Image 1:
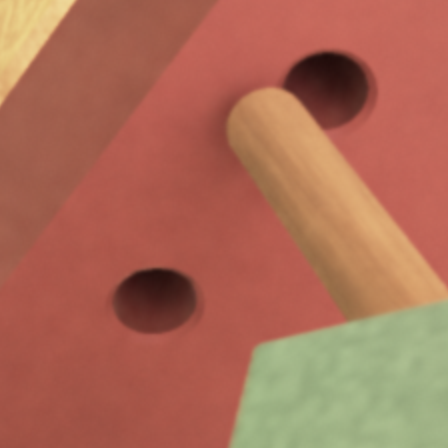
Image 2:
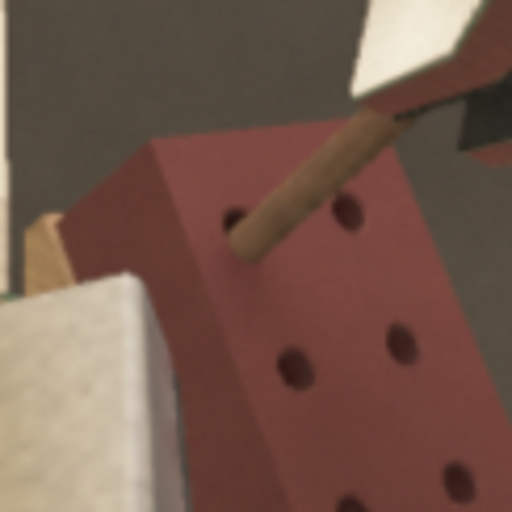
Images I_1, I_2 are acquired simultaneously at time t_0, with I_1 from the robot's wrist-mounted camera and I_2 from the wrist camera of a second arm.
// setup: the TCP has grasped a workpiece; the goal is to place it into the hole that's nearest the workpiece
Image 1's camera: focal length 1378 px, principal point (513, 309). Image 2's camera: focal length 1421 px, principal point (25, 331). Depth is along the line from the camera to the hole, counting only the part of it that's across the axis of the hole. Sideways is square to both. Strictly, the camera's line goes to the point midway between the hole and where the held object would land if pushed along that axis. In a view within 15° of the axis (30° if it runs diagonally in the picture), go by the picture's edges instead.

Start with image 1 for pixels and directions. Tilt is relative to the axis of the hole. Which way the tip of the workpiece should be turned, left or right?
It should be turned to the right.
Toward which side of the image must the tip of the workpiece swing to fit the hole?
Right
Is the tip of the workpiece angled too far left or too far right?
Too far left
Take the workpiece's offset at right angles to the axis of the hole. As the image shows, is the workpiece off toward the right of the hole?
No
